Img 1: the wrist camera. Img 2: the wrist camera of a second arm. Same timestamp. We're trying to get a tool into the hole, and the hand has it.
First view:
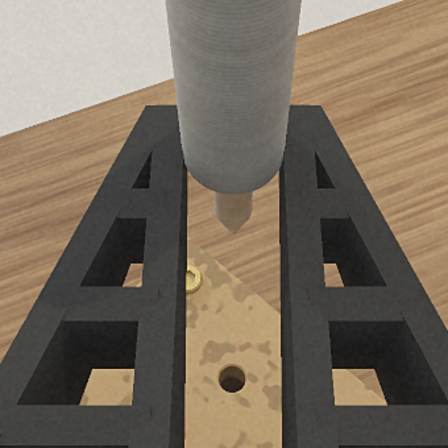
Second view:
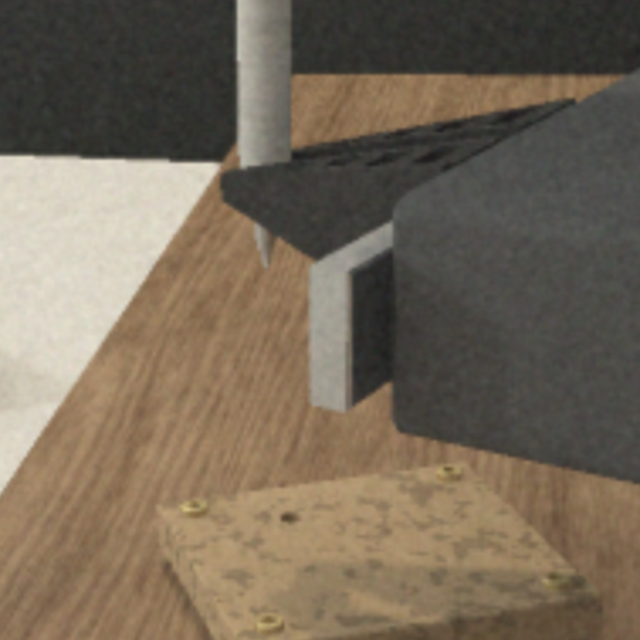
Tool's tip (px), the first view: (233, 231)
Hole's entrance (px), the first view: (232, 378)
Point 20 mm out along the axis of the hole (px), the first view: (231, 340)
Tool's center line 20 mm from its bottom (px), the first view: (233, 130)
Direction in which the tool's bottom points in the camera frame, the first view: [0.00, 0.42, 0.91]
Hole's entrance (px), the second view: (291, 516)
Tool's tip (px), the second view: (267, 269)
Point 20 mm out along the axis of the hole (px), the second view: (291, 408)
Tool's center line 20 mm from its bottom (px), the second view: (265, 150)
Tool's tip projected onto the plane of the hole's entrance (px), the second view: (270, 510)
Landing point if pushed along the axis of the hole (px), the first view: (233, 349)

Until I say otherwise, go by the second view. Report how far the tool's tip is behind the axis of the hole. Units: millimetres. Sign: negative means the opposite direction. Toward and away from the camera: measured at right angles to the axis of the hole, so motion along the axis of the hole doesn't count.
2.4

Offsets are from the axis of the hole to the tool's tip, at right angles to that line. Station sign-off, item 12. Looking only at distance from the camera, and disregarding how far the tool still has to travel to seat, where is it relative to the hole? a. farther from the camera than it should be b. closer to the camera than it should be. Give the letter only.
a
